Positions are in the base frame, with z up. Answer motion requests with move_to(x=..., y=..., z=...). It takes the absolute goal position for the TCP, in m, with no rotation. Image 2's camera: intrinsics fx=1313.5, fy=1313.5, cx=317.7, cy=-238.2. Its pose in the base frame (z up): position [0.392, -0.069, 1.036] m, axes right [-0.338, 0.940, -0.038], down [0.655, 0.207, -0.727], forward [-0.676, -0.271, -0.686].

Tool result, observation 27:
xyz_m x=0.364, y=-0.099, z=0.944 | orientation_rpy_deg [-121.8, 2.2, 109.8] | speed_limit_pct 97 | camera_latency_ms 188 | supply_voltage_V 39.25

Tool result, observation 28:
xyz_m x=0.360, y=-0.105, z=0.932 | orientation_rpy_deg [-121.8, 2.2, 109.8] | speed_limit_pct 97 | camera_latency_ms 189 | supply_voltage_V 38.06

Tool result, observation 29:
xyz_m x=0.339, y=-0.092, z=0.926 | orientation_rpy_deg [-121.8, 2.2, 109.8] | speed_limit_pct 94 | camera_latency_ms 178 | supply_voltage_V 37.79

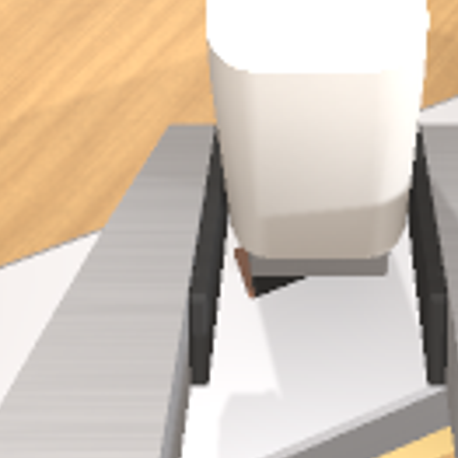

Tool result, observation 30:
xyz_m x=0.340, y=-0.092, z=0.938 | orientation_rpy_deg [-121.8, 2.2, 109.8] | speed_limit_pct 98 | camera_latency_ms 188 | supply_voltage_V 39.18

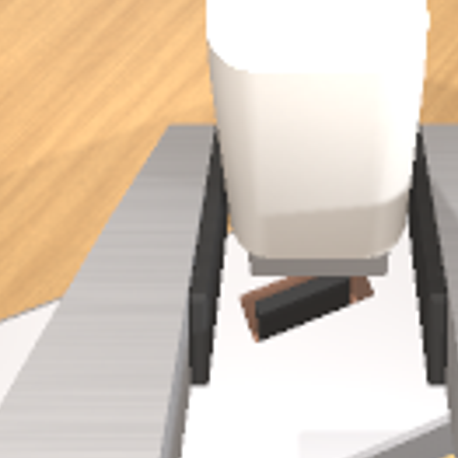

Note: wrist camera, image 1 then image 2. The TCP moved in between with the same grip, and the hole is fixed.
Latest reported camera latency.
188 ms

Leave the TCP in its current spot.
move_to(x=0.340, y=-0.092, z=0.938)
